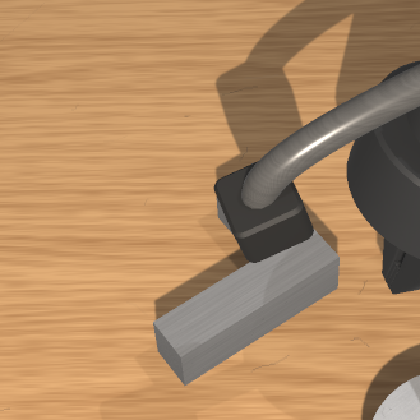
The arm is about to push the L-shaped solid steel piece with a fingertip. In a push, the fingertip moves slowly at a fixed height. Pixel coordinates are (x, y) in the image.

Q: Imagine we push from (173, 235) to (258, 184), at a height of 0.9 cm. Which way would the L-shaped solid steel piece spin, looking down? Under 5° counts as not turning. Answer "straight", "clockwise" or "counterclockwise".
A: clockwise

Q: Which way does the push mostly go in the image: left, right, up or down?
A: right
